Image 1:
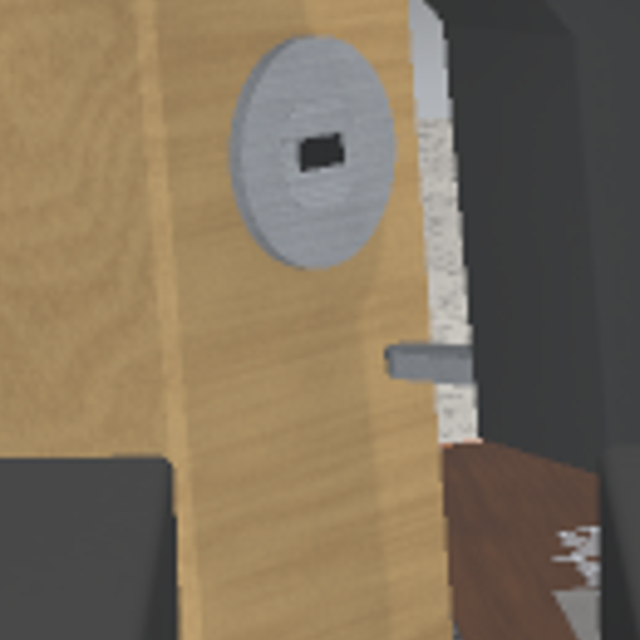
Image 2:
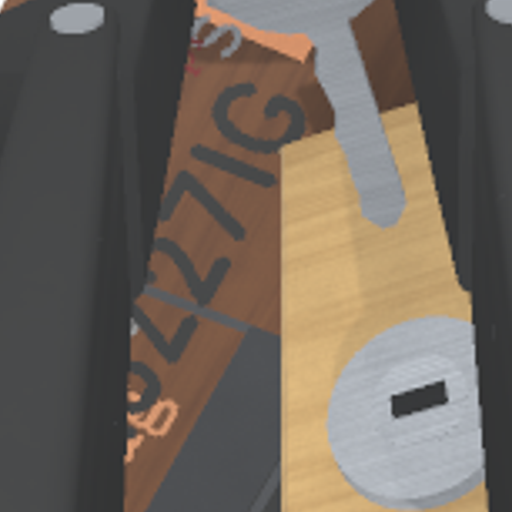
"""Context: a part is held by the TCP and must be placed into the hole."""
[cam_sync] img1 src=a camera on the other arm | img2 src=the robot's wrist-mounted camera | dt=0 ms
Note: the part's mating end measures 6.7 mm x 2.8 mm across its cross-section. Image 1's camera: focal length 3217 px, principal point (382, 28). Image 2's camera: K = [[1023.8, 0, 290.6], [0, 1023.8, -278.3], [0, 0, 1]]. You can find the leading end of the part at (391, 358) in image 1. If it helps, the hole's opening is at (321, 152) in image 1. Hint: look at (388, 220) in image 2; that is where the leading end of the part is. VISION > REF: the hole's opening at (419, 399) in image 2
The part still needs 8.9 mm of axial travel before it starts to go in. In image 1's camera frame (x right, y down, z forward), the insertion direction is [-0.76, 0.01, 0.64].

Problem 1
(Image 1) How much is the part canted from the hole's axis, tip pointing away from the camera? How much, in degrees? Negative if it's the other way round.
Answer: 3
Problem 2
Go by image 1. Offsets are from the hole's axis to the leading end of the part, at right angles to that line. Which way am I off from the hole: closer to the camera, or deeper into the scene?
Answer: Deeper into the scene.
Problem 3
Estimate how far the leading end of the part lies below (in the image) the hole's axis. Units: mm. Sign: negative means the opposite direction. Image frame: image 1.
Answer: 21.2
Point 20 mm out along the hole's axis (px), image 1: (468, 155)
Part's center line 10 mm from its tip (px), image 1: (463, 364)
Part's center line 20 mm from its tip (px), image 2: (349, 103)
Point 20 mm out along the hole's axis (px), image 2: (367, 274)
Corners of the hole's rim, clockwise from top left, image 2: (390, 396), (444, 379), (448, 403), (392, 420)
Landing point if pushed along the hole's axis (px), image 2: (407, 268)
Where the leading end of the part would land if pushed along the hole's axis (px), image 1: (327, 353)
